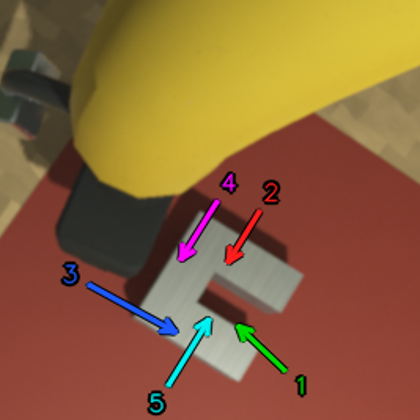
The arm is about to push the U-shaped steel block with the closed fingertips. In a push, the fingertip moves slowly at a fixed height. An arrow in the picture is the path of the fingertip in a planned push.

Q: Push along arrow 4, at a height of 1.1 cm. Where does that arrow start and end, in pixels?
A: From [217, 201] to [181, 258]

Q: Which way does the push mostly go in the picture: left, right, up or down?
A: down

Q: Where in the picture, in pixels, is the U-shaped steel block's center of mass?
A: [210, 294]

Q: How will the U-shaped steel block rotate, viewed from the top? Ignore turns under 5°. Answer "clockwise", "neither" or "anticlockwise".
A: anticlockwise
